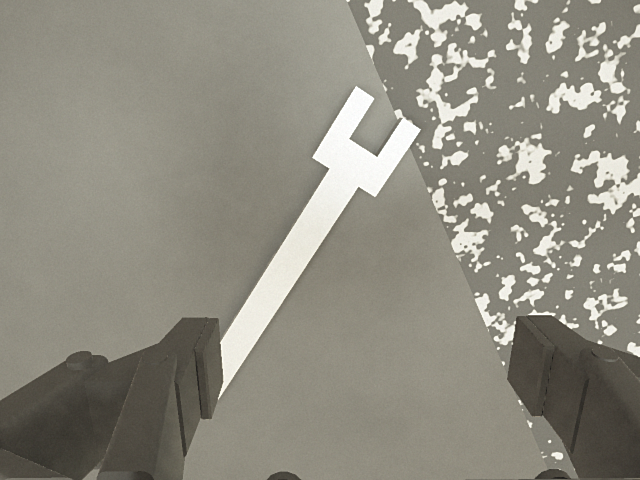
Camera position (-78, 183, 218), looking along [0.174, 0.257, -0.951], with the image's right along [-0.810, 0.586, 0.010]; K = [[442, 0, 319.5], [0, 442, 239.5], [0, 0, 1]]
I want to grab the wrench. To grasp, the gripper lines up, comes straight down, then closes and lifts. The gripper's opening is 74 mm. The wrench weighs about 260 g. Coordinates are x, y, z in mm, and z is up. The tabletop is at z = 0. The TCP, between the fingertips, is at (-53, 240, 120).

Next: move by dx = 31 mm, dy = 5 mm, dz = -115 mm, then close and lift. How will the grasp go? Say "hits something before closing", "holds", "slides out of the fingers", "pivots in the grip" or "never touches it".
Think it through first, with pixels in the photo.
Open fingertips: (226, 266) and (369, 265)
Their height above the table: 4 mm
Way in: clear.
The fingers overlap it by 5 mm from their tips.
Width at the pads: 28 mm
Once gripped, the pads press on it head-on.
Weight: about 260 g
Center of mass: (290, 259), 5 mm horizontally from the middle of where it's gripped
The pads can hold that.
Answer: holds
